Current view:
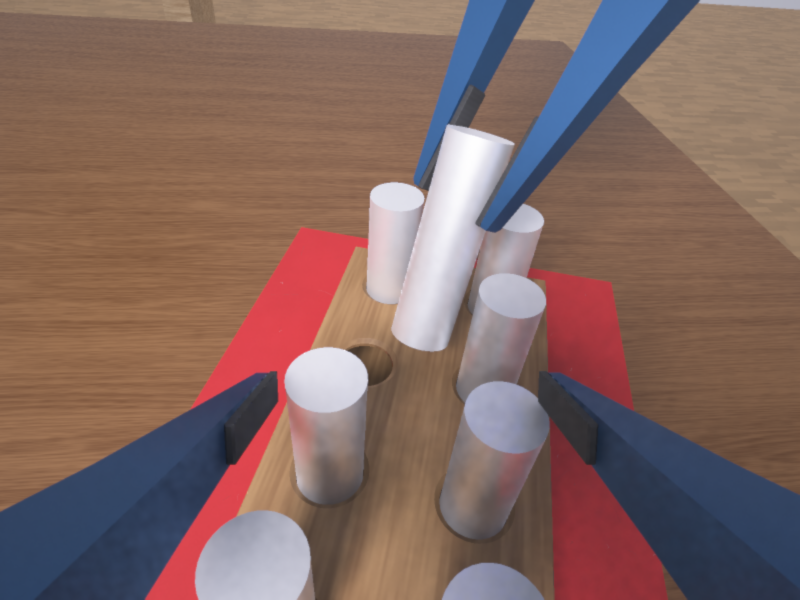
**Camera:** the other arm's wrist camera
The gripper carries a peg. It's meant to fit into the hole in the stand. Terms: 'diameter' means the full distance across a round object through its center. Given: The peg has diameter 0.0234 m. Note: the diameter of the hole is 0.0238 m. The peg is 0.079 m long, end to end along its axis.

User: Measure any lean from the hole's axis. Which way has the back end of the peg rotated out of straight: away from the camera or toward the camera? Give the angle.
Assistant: Away from the camera, 17°
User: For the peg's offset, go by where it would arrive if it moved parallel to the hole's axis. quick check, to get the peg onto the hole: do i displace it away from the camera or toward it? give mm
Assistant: away from the camera, 1.0 mm
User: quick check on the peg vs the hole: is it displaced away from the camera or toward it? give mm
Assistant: toward the camera, 1.0 mm
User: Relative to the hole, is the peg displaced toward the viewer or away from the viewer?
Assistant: Toward the viewer
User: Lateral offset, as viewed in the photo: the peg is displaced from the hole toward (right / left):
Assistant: Right
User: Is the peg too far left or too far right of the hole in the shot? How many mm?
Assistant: Right, 21.4 mm
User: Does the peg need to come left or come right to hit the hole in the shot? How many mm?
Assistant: Left, 21.4 mm
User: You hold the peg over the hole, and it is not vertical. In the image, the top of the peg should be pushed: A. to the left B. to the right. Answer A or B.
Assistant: A
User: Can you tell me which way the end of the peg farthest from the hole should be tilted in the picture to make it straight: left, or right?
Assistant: Left
